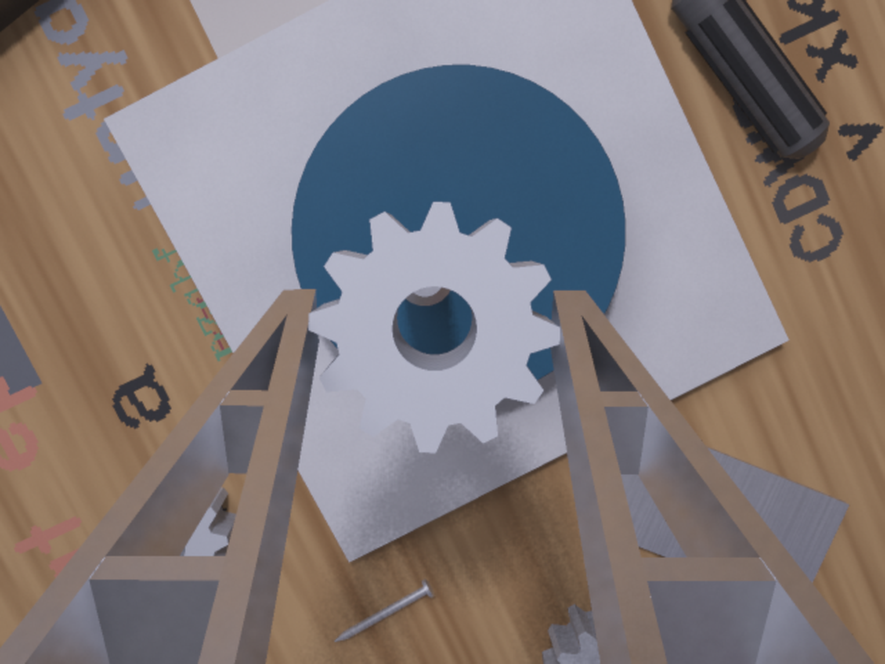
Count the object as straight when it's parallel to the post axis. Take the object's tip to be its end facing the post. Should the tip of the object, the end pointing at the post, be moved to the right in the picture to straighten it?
No

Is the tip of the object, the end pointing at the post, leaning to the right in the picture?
Yes

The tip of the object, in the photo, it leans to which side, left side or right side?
right

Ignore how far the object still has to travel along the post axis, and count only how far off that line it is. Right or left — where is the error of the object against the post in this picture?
Right

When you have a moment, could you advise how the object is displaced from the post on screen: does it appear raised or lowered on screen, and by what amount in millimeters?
Lowered, 2 mm

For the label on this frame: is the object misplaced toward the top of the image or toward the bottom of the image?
Bottom

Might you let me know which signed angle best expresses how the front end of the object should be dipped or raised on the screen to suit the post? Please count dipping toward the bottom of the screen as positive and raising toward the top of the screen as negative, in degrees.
-2.7°

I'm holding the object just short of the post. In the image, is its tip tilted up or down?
Down
